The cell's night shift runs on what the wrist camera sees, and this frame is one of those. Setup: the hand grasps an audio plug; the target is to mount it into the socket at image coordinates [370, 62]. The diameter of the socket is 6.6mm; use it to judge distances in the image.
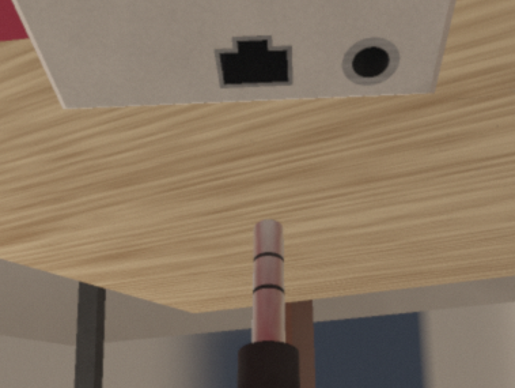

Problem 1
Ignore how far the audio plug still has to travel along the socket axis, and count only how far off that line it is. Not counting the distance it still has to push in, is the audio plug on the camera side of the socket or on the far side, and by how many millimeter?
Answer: On the far side, 30.1 mm.
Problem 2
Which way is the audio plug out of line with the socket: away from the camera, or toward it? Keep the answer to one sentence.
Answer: It is out of line away from the camera.
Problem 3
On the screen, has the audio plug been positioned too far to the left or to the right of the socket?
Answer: It has been positioned too far to the left.
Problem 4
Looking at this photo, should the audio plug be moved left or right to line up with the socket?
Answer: It should be moved right.
